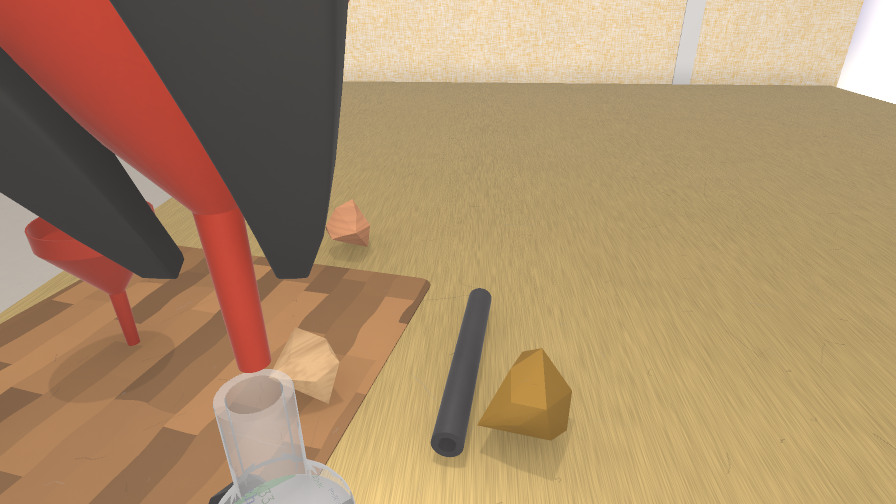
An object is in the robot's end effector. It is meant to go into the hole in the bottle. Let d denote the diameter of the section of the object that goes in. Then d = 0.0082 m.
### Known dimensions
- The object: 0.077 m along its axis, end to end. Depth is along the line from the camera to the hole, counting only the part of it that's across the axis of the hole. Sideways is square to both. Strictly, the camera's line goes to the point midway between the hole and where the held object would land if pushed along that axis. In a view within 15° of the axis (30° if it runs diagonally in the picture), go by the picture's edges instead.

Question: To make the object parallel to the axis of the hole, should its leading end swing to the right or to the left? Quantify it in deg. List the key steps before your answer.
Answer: Leading end at [254, 362]
30 mm back along its center line: [222, 227]
If it were straight, that would be at [226, 228]
The difference has a component of 4.0 px to the left
At about 6.09 px/mm, that's 4.0 / 6.09 = 0.7 mm
Its rear end leans asin(0.7 / 30) = 1° that way, so its leading end points to the right
Answer: 1° left

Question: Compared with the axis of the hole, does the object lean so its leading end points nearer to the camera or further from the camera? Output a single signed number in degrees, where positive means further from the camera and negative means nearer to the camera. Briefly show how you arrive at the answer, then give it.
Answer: If it were straight, the object would be seen about 54° from end-on
It's seen about 55° from end-on
Its rear end leans 55 - 54 = 1° further from the camera, so its leading end points nearer to the camera
Answer: -1

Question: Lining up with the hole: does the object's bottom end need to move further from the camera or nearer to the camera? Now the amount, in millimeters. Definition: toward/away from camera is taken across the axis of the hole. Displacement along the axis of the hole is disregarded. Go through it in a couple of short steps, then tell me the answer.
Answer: Leading end at [254, 362], hole at [254, 393]
Gap along the axis ≈ 10.0 mm
Pushed straight in, it lands at [262, 400]
Its miss has a component of 8.4 px nearer to the camera
Scale that way ≈ 3.02 px/mm
Offset = 8.4 / 3.02 = 2.8 mm
Answer: 2.8 mm further

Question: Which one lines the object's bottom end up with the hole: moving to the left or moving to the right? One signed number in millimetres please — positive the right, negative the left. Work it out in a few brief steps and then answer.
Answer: Leading end at [254, 362], hole at [254, 393]
Gap along the axis ≈ 10.0 mm
Pushed straight in, it lands at [262, 400]
Its miss has a component of 7.0 px to the right
Scale that way ≈ 5.09 px/mm
Offset = 7.0 / 5.09 = 1.4 mm
Answer: -1.4
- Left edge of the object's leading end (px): [237, 367]
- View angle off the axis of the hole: 51°
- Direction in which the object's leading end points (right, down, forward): [0.03, 0.90, 0.44]
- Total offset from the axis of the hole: 3.1 mm
